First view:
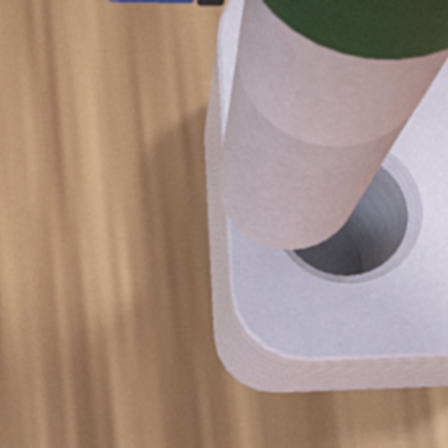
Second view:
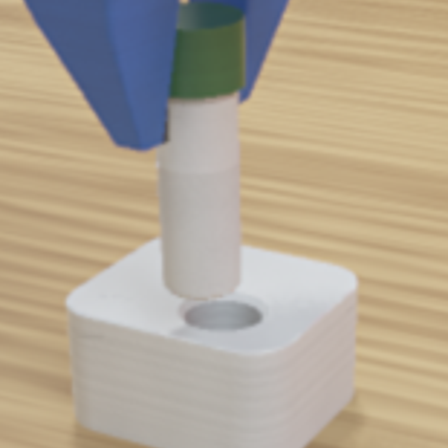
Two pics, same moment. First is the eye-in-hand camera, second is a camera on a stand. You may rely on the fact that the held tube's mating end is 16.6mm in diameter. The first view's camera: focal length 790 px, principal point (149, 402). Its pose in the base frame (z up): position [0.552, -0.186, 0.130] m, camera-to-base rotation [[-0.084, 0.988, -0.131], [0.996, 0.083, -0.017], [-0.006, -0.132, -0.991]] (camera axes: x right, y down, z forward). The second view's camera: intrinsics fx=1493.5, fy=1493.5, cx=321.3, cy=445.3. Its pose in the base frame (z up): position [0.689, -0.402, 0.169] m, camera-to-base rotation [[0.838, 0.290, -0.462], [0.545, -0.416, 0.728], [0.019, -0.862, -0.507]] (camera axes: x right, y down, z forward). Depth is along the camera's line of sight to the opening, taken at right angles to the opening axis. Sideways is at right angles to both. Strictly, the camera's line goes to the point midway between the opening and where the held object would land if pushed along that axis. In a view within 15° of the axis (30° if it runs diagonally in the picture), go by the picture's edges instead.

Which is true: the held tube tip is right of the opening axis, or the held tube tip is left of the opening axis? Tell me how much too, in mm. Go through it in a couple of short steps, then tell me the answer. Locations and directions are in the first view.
Bottom at (286, 185), opening at (346, 209)
Gap along the axis ≈ 10.2 mm
Pushed straight in, it lands at (274, 216)
Its miss has a component of 60.9 px left
Scale that way ≈ 7.56 px/mm
Offset = 60.9 / 7.56 = 8.1 mm
Answer: Left, 8.1 mm
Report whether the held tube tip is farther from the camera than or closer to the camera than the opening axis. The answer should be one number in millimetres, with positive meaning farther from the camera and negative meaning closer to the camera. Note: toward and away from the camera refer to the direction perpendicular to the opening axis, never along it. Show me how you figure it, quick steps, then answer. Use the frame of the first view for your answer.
The first view: bottom at (286, 185), opening at (346, 209)
The second view: bottom at (202, 284), opening at (223, 310)
Let g be the gap along the axis, d the offset away from the first view's camera, and s the offset to the right in the first view
s ≈ -8.0 mm
In the first view it looks -1.2 mm out along the axis: 0.42 g + 0.9 d + 0.08 s = -1.2
In the second view it looks 5.5 mm out along the axis: 0.9 g + 0.37 d + 0.21 s = 5.5
Solving: g = 10.2 mm, d = -5.4 mm
Answer: -5.4
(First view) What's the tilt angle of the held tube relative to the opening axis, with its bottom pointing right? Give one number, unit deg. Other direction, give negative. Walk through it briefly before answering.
Bottom at (286, 185)
30 mm back along its center line: (341, 37)
If it were straight, that would be at (347, 38)
The difference has a component of 6.2 px left
At about 12.16 px/mm, that's 6.2 / 12.16 = 0.5 mm
Its top leans asin(0.5 / 30) = 1° that way, so its bottom points right
Answer: 1
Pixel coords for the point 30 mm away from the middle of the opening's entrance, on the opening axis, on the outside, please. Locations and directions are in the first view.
(422, 92)
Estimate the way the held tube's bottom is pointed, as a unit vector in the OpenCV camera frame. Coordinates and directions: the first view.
[0.02, 0.13, 0.99]
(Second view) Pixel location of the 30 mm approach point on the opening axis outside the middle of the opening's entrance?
(221, 180)
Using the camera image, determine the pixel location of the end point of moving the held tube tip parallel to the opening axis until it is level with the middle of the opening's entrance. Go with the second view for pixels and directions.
(203, 328)
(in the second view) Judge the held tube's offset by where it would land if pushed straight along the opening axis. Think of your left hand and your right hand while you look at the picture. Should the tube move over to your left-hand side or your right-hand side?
It should move over to the right-hand side.
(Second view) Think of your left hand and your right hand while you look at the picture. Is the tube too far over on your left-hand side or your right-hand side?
It's too far over on the left-hand side.
